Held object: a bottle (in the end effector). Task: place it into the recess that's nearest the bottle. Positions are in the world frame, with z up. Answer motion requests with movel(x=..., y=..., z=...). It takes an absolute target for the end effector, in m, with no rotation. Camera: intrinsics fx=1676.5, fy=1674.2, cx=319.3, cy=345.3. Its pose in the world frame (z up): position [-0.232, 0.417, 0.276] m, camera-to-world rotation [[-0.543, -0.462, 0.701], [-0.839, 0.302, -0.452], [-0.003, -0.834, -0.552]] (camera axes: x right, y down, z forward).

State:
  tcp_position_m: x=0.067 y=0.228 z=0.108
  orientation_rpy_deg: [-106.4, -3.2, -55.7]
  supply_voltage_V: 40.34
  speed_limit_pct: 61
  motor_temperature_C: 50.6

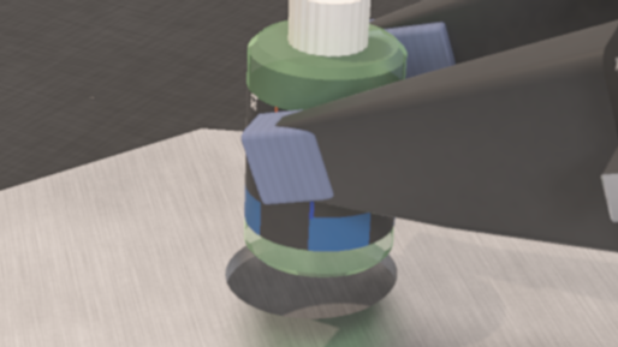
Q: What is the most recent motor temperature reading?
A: 50.6 C

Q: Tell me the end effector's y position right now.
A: 0.228 m

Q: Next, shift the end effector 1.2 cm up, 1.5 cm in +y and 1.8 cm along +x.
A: movel(x=0.085, y=0.243, z=0.120)

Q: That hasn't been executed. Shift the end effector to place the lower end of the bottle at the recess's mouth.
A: movel(x=0.069, y=0.229, z=0.100)
